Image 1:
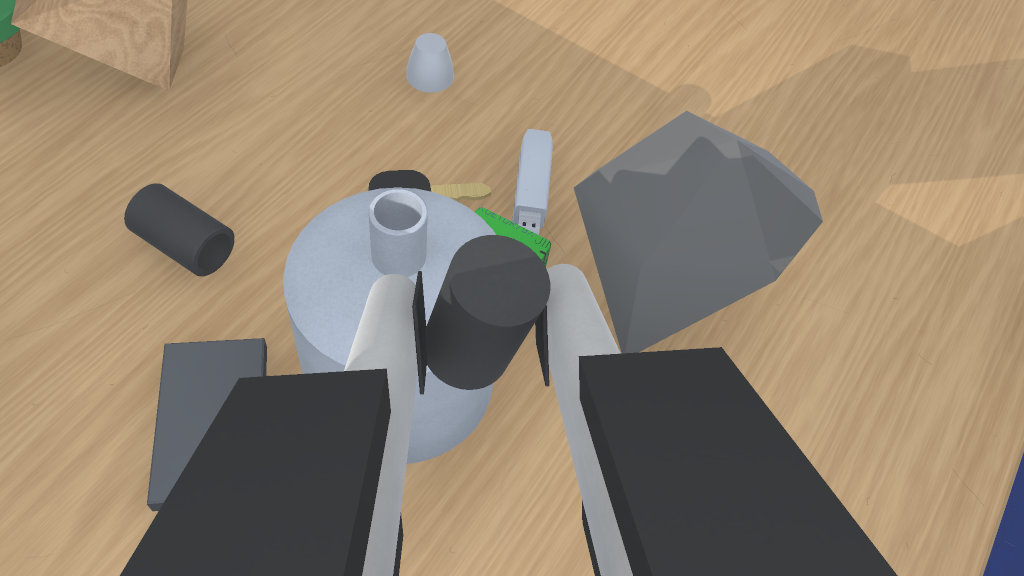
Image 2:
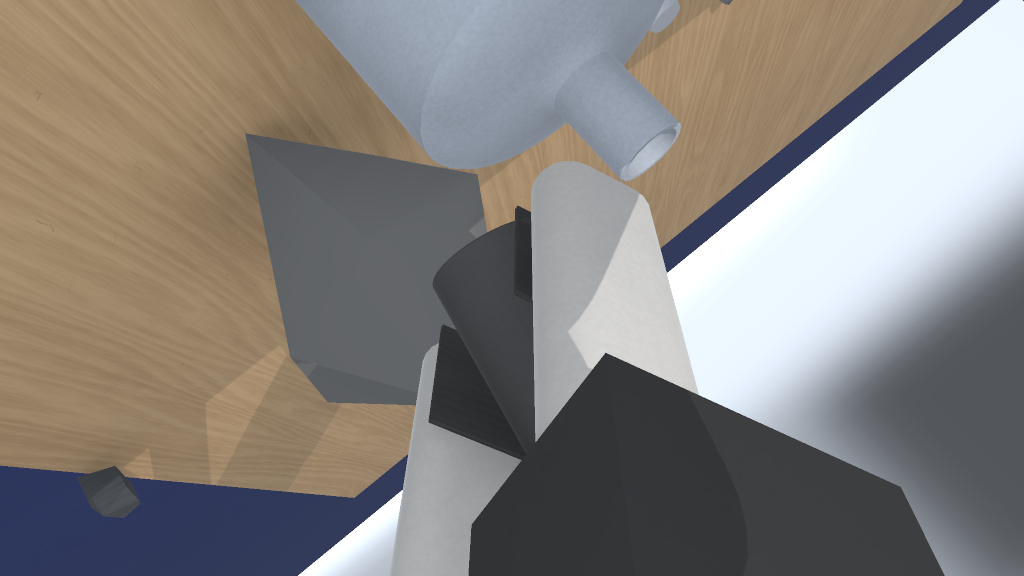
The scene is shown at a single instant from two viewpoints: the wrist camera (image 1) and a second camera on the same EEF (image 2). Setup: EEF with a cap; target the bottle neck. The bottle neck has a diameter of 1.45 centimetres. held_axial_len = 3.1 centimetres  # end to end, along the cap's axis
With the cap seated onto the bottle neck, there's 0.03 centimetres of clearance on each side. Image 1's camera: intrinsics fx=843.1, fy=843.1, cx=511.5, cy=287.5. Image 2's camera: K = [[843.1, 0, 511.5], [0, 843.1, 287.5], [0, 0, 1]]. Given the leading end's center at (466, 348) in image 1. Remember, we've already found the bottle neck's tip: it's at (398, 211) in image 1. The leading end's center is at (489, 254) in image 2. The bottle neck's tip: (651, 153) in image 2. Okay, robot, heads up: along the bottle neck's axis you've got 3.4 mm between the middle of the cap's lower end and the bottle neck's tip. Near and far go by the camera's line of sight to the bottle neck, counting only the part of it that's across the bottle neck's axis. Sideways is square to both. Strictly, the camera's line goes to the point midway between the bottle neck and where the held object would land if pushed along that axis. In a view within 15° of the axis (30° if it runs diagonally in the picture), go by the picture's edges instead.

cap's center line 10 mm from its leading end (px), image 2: (522, 310)
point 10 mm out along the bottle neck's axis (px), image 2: (688, 192)
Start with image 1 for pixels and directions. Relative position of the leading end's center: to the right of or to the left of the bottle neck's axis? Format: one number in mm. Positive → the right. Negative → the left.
16.9
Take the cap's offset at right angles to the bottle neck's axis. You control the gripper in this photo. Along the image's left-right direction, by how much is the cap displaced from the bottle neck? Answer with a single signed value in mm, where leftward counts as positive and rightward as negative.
-16.9 mm
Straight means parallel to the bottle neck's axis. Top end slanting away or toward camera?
toward
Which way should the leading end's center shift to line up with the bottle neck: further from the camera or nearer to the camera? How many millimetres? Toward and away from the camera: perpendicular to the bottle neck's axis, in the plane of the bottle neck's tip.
39.9 mm further
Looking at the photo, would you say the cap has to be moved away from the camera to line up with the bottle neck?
Yes
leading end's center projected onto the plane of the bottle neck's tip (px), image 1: (465, 356)
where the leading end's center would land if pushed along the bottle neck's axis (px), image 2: (475, 237)
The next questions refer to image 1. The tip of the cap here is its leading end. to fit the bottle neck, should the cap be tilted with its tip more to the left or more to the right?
right
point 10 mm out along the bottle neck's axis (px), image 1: (397, 184)
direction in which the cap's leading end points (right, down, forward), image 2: [-0.49, -0.83, 0.25]
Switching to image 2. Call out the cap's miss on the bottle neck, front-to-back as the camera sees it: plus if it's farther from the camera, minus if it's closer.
-30.5 mm
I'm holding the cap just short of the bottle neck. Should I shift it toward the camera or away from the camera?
I should shift it away from the camera.
